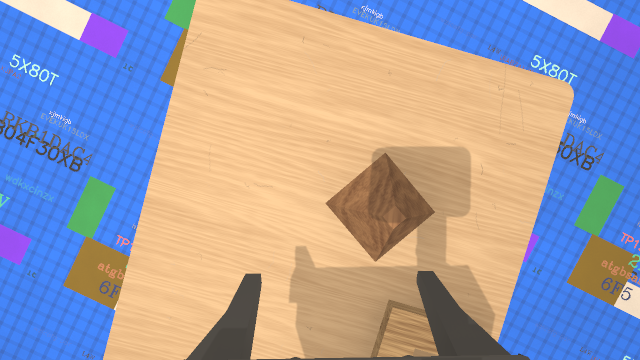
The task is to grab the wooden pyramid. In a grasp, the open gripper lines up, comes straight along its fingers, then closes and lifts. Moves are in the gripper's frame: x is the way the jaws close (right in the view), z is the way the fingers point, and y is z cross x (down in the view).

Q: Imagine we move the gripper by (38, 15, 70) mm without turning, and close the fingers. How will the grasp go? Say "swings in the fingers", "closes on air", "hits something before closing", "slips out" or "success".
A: slips out
